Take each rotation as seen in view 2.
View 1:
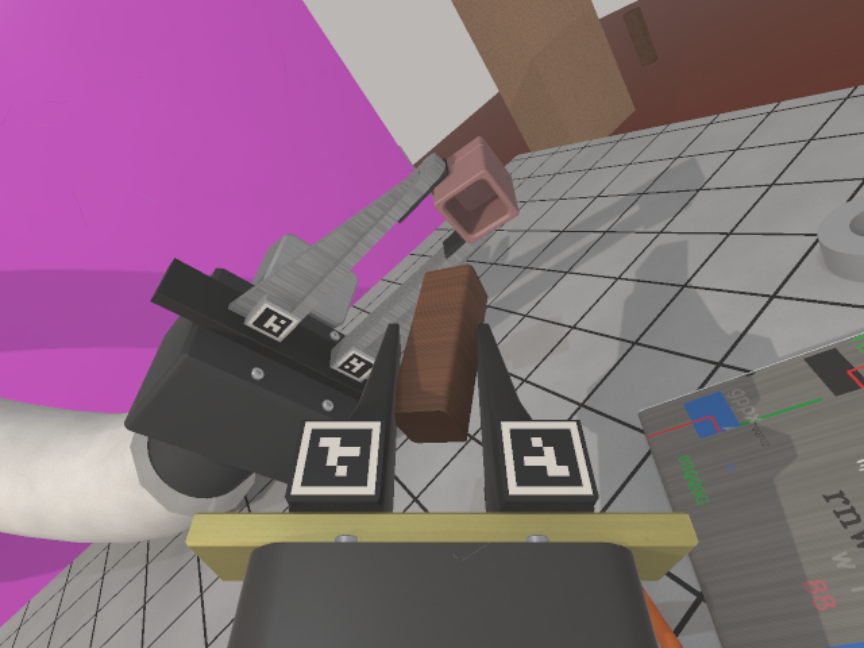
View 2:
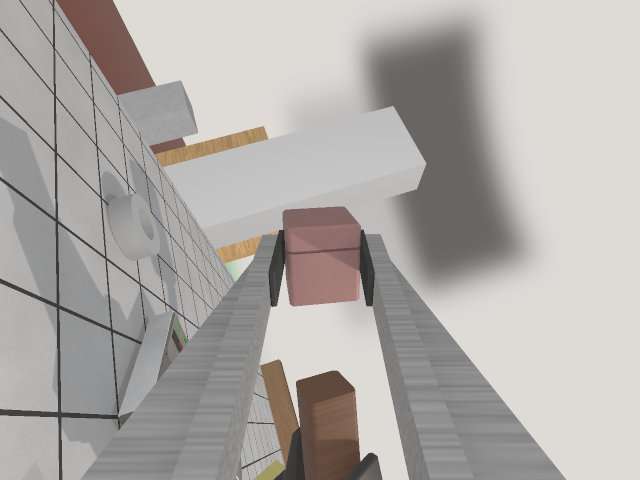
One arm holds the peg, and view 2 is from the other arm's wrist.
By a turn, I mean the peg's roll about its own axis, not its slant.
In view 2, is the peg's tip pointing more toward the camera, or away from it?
Toward

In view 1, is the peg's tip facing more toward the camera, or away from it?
Away

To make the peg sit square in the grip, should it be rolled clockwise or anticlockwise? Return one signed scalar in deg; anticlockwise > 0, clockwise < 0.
+25
